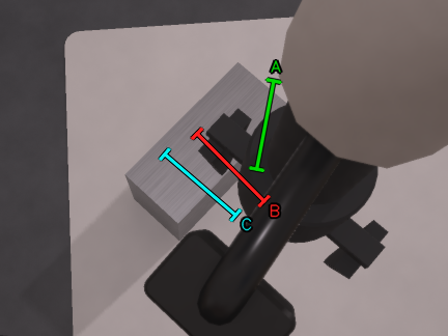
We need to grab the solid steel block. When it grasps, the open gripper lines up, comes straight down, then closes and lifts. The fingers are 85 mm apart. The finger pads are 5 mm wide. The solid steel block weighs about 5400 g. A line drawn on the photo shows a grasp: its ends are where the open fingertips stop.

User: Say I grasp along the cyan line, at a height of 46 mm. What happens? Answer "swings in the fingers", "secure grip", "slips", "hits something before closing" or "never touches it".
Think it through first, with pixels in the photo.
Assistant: Open fingertips: [164, 154] and [235, 215]
Way in: a finger hits the solid steel block at [161, 142].
Answer: hits something before closing
